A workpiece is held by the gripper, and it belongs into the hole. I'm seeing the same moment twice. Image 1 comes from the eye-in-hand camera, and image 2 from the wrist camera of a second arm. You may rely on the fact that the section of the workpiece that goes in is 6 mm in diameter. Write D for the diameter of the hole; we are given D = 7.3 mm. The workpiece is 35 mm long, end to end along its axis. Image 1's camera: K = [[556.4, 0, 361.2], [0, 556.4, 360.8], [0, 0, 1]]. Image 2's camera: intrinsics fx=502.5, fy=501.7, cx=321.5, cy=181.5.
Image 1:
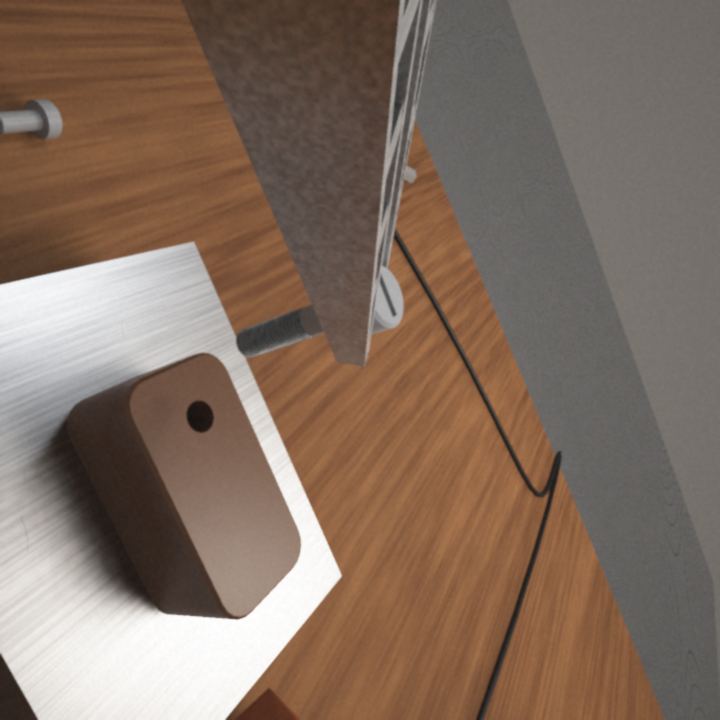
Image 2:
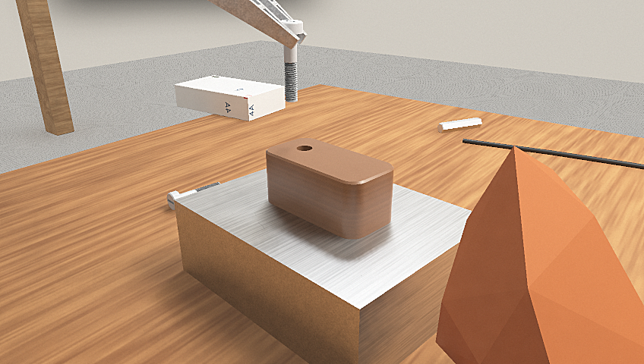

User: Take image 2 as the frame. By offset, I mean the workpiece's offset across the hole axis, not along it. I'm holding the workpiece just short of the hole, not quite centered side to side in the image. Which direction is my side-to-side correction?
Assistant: Rightward.
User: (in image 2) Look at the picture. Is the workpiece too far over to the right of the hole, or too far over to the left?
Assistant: left
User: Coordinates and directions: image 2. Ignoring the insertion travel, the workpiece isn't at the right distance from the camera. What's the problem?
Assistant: It's too far from the camera.
